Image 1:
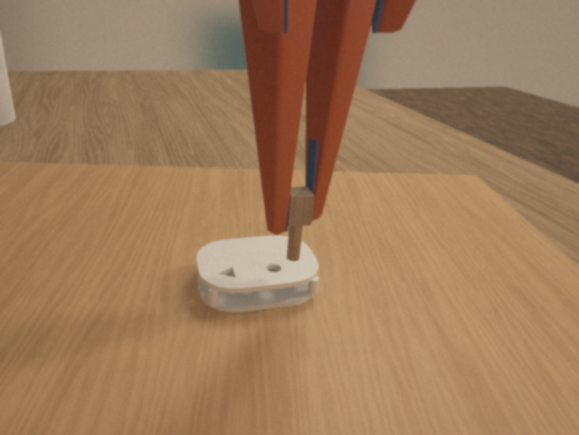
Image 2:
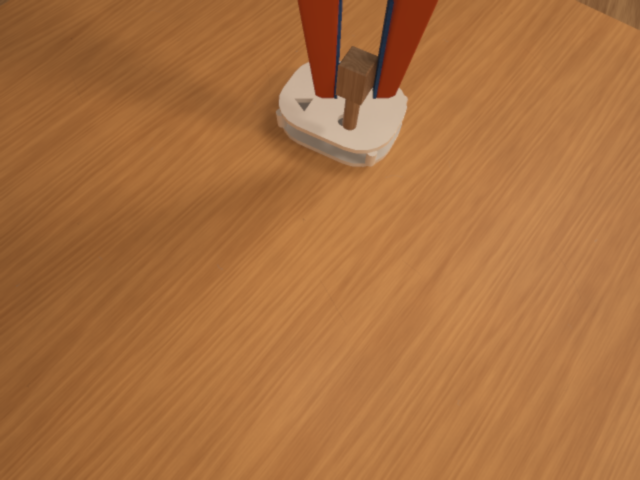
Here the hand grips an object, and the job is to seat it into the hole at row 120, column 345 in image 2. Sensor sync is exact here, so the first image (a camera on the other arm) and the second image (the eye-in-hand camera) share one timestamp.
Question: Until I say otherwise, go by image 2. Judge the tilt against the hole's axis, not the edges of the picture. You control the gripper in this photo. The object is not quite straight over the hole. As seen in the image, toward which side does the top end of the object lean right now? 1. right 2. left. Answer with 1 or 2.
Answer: 1
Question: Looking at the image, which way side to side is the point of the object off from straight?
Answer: Left
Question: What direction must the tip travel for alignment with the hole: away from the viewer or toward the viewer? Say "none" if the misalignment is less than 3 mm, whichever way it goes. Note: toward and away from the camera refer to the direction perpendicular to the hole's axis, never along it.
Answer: Away
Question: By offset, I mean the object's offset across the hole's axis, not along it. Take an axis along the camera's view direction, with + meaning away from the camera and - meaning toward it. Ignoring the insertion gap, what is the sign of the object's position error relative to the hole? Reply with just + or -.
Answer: -
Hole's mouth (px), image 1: (273, 268)
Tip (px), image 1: (293, 257)
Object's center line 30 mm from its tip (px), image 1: (298, 201)
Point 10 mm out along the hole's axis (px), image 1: (274, 251)
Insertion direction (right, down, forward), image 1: [-0.05, 0.89, 0.44]
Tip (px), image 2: (349, 124)
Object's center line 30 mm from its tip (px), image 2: (357, 71)
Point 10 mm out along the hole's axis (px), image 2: (346, 105)
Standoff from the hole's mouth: 12 mm
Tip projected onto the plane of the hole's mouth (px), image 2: (347, 140)
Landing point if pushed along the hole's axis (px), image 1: (291, 277)
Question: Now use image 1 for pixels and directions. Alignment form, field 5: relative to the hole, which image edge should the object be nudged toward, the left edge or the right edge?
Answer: Left edge
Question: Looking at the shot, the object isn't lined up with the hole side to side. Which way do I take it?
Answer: Left
